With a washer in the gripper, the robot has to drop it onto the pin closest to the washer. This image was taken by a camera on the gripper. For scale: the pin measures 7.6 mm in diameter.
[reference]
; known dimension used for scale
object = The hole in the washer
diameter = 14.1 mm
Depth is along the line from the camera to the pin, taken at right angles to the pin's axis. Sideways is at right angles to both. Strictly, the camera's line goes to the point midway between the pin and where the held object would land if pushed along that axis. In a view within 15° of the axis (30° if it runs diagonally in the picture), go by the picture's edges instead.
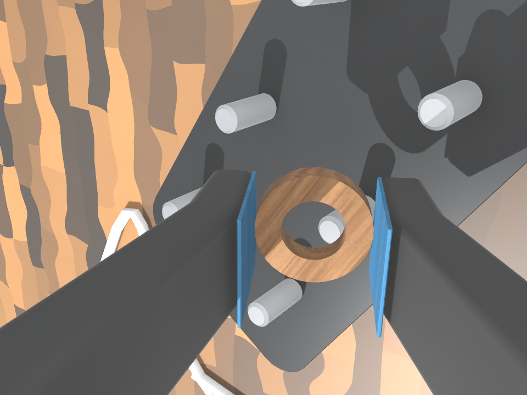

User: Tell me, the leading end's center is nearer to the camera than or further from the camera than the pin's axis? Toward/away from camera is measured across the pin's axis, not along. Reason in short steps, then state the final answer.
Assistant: Leading end at (314, 220), pin at (329, 231)
Gap along the axis ≈ 10.3 mm
Pushed straight on, it lands at (337, 205)
Its miss has a component of 20.8 px nearer to the camera
Scale that way ≈ 3.31 px/mm
Offset = 20.8 / 3.31 = 6.3 mm
=> nearer

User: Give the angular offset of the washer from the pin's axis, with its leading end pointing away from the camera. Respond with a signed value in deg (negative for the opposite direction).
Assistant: +23

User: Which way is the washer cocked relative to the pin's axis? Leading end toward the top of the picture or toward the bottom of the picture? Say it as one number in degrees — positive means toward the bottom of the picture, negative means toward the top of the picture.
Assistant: -21
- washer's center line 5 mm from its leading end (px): (313, 229)
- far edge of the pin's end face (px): (321, 236)
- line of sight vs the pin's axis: 38 degrees
